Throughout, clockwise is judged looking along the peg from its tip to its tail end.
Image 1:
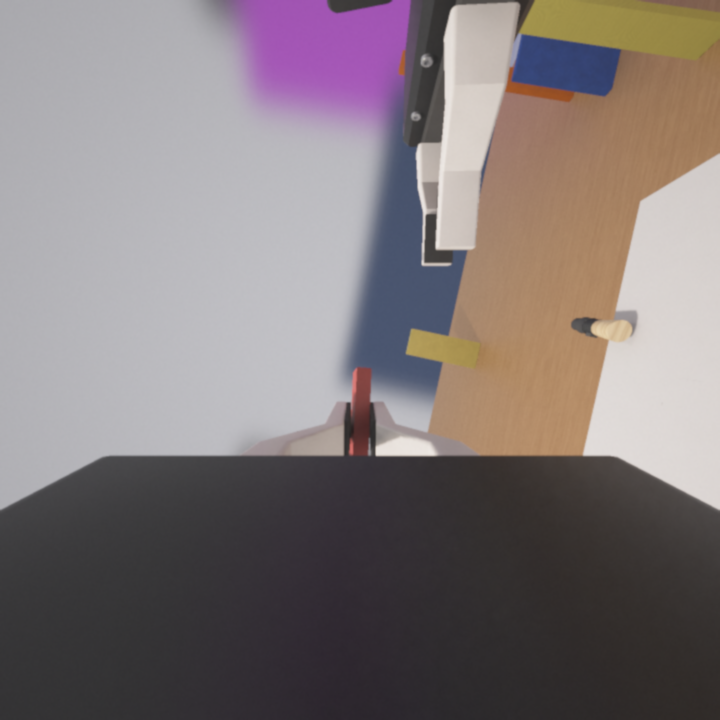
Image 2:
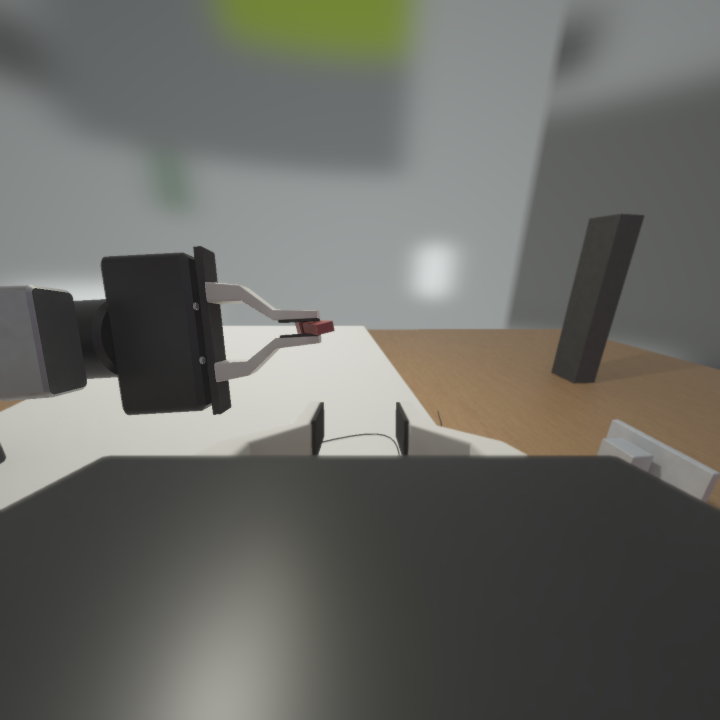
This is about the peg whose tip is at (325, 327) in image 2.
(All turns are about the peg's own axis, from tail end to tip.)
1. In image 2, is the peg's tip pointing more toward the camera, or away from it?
toward
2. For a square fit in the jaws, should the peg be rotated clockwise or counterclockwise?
clockwise
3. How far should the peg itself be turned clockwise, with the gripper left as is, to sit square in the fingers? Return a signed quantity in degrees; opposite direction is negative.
10
